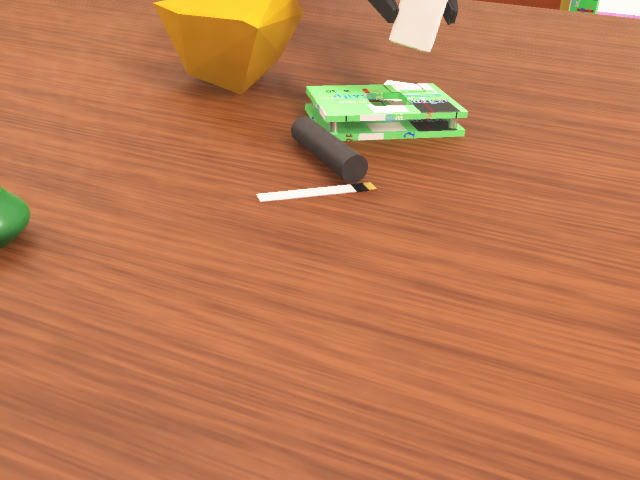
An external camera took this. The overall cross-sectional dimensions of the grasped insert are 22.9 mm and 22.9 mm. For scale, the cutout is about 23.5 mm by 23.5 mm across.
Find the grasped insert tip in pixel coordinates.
[410, 43]
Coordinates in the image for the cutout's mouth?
[387, 99]
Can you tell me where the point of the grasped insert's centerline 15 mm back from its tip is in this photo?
[419, 16]
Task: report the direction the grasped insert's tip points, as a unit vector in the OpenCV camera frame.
[-0.25, 0.85, 0.46]
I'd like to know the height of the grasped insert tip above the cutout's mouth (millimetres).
30.0 mm
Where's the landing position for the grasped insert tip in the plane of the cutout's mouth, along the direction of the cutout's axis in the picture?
[405, 97]
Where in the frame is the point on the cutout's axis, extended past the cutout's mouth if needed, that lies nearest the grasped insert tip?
[392, 44]
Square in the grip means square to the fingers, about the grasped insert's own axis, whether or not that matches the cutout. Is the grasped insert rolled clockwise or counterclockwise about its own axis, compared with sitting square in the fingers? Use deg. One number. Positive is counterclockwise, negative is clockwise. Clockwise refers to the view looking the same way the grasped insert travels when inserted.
-26
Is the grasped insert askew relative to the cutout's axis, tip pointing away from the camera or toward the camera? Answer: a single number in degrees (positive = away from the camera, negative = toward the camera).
-2
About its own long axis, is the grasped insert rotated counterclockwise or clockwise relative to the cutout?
clockwise
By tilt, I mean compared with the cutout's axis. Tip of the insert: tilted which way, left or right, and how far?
12° to the left
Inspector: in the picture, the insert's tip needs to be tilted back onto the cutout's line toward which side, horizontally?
Right
